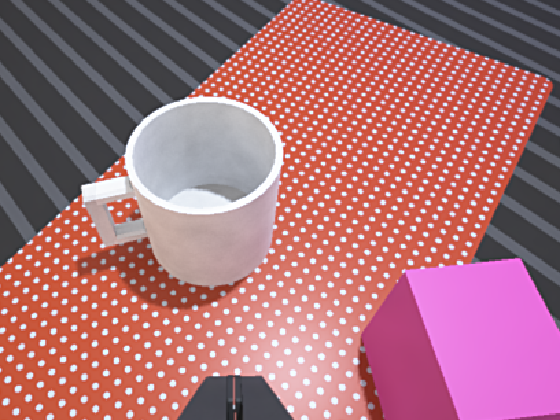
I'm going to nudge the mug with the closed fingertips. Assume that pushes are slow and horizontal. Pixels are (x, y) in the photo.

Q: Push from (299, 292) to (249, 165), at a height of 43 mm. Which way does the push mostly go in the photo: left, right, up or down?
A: up

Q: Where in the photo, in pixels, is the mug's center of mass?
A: (200, 204)

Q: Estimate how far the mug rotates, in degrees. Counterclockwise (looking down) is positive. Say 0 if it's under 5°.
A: 45
